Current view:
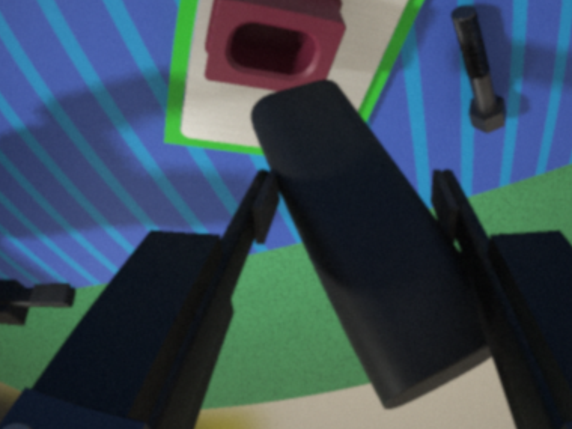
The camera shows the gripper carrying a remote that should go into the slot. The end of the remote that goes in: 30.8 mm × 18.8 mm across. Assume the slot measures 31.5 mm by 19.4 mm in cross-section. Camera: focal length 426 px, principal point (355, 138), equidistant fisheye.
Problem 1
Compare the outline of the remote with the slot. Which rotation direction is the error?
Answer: Counterclockwise
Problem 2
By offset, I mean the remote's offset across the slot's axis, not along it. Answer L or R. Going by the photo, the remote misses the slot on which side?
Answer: R
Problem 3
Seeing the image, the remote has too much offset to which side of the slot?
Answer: The right
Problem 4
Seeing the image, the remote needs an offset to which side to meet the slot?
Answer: The left
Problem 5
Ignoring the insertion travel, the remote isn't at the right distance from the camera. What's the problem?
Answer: It's too far from the camera.
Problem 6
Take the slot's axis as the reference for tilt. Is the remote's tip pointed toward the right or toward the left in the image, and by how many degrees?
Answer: Toward the left, 14°
